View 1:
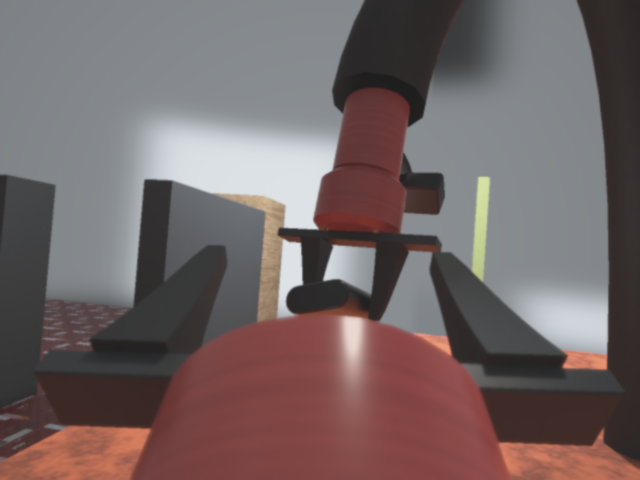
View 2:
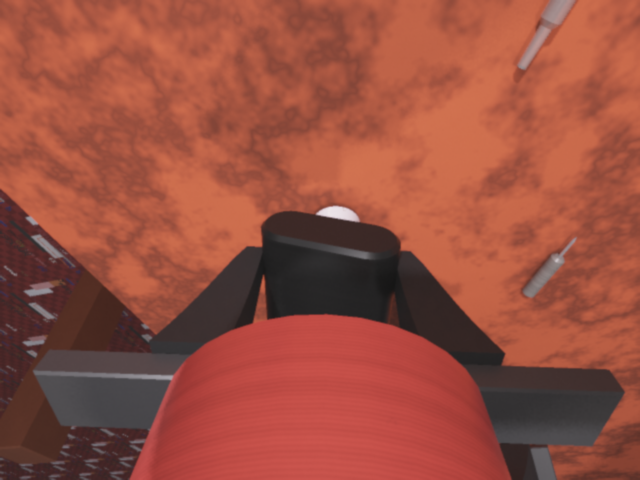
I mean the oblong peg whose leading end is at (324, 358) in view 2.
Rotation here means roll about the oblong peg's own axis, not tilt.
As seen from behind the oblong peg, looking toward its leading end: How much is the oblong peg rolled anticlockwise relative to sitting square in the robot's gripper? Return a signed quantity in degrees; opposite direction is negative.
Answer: -15.6

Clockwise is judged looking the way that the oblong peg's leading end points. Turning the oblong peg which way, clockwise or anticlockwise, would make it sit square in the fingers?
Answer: anticlockwise

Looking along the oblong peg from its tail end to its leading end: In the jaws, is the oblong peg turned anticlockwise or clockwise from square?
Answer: clockwise
